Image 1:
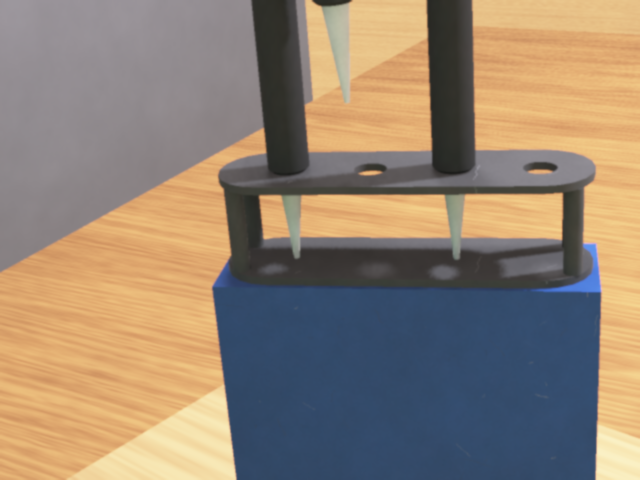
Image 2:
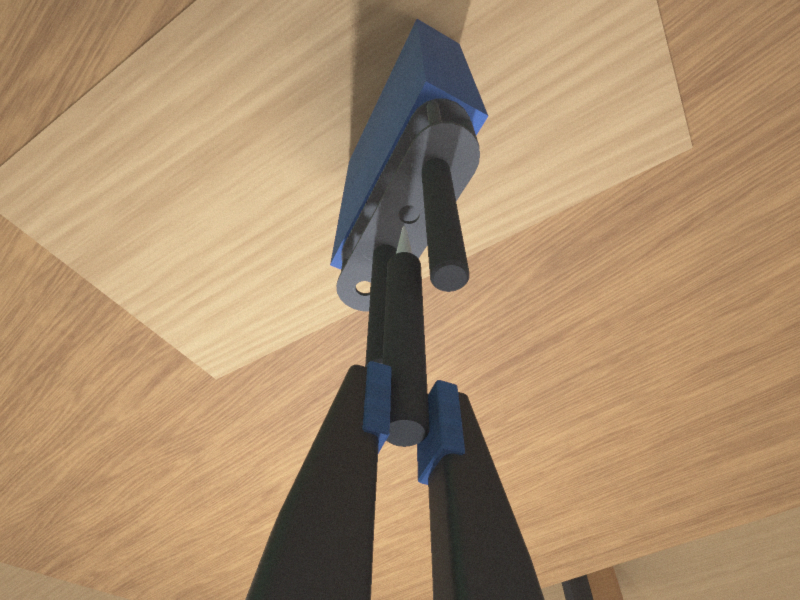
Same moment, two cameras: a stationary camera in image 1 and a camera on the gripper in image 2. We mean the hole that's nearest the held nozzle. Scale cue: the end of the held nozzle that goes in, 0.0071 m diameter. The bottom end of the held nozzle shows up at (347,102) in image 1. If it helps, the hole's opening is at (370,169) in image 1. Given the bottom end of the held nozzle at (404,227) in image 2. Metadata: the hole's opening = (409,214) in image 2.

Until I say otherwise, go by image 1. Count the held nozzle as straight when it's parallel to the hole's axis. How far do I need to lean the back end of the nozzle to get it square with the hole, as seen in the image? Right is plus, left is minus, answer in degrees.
3°
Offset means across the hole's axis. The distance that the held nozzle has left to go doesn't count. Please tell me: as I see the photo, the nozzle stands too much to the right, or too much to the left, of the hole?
Too much to the left
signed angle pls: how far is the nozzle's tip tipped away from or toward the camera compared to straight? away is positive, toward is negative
+2°
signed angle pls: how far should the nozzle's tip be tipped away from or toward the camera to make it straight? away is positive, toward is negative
-2°
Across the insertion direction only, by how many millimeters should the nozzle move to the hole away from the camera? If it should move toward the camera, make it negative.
+3.9 mm
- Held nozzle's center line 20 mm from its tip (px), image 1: (337,24)
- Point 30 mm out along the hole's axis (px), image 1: (363,57)
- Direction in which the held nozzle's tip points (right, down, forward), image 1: [0.13, 0.90, 0.42]
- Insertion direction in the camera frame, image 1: [0.07, 0.91, 0.40]
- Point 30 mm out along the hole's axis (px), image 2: (410,256)
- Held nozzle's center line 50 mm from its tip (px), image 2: (404,309)
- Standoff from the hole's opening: 19.7 mm
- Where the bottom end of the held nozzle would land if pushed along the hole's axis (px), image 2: (403,202)
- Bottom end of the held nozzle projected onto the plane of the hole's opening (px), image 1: (352,175)
